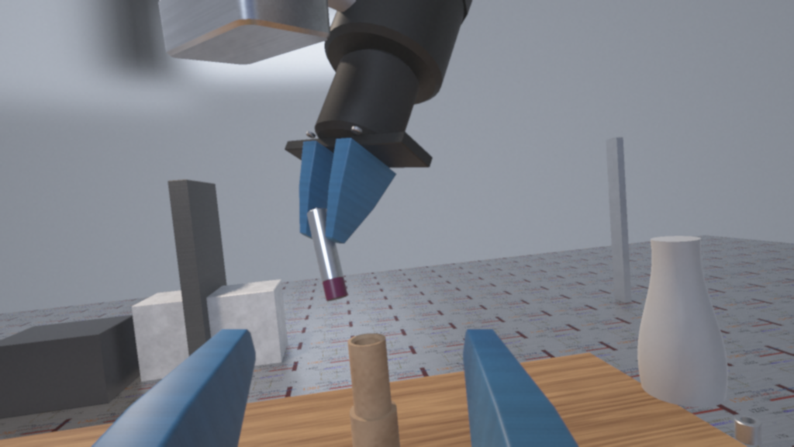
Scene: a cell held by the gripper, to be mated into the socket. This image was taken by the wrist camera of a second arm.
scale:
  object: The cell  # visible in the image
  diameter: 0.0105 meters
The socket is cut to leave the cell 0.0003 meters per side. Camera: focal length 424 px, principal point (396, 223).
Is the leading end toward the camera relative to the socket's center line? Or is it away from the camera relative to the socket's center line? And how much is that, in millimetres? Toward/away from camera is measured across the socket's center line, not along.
away, 23.7 mm
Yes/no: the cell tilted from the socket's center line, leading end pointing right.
yes
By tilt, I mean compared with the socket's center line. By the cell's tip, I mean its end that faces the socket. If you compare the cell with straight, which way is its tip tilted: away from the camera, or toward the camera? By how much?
Toward the camera, 17 degrees
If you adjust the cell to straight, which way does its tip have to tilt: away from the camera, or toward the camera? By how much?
Away from the camera, 17 degrees
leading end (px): (337, 298)
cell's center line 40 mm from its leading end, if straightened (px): (329, 214)
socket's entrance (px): (366, 339)
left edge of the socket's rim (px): (353, 341)
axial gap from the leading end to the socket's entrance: 13.3 mm
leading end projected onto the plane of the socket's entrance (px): (340, 326)
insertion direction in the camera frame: [0.09, 0.99, 0.06]
